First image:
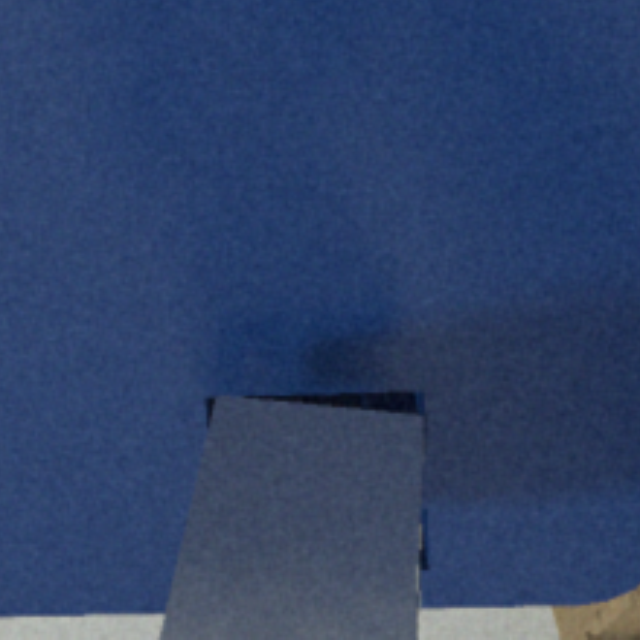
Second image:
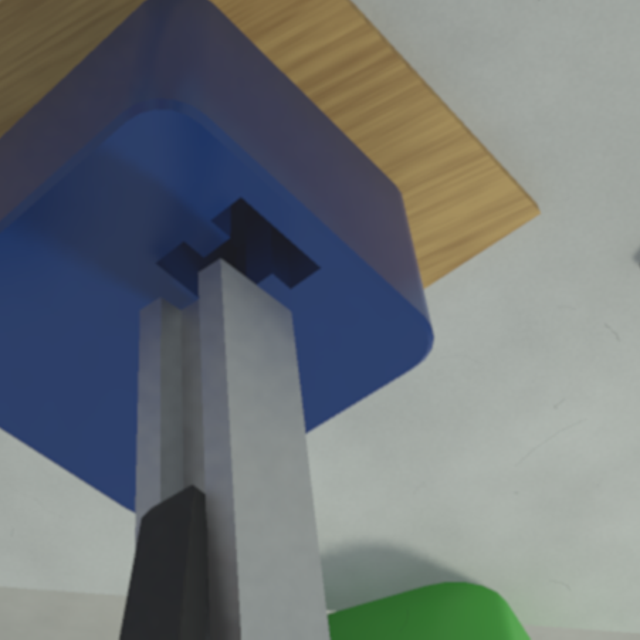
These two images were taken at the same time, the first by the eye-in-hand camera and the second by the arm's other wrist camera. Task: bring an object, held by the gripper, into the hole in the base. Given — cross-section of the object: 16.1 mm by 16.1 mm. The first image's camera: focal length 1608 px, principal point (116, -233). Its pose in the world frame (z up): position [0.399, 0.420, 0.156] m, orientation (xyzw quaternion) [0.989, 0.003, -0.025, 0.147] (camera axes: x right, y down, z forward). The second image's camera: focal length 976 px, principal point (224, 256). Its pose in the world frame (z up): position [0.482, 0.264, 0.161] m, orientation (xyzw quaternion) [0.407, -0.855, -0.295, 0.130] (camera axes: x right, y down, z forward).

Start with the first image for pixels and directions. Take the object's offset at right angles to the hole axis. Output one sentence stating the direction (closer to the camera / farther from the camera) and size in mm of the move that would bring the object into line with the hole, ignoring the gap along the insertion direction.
Move it 4.8 mm farther from the camera.
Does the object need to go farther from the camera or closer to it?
Farther from the camera, by 4.8 mm.
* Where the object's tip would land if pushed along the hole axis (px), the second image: (216, 282)
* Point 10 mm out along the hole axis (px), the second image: (237, 308)
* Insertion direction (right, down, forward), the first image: [0.05, -0.29, 0.96]
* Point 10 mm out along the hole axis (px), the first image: (327, 576)
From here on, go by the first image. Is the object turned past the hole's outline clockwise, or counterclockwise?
clockwise
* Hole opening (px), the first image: (318, 484)
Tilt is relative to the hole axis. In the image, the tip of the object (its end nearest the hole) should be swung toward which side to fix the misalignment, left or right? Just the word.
left
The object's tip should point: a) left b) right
a
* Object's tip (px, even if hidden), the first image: (319, 489)
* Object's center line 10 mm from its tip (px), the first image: (307, 579)
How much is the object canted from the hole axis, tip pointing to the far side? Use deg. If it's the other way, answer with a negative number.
4
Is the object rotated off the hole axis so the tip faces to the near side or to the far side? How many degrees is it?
Far side, 4°
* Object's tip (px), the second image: (215, 308)
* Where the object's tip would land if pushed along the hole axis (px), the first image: (314, 437)
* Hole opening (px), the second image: (238, 265)
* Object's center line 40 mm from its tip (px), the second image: (227, 555)
